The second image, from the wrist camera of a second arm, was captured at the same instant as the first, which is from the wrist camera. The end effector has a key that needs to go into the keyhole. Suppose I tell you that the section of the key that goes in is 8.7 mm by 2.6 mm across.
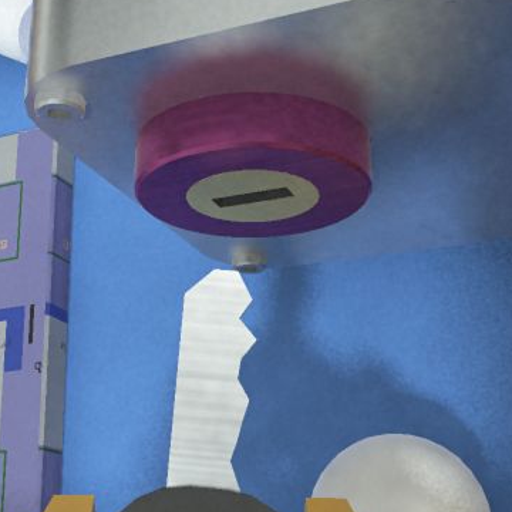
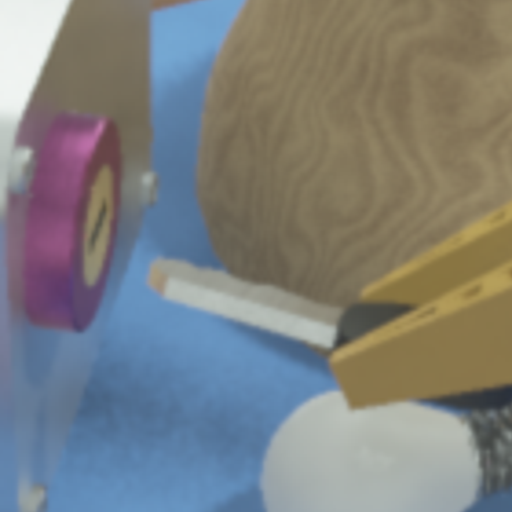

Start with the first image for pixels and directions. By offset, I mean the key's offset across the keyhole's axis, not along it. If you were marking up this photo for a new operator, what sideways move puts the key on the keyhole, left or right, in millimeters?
Right, 3.0 mm

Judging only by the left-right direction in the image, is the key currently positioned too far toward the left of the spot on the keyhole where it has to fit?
Yes

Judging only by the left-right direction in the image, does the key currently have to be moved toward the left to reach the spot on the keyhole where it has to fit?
No

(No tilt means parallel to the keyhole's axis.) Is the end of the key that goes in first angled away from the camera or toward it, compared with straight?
toward

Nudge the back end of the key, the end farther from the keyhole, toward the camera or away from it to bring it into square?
Toward the camera

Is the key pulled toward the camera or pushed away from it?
pushed

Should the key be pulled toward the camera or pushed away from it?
pulled

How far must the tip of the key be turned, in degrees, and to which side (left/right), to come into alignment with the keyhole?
5 degrees, left

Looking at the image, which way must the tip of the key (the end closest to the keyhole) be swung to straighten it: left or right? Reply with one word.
left
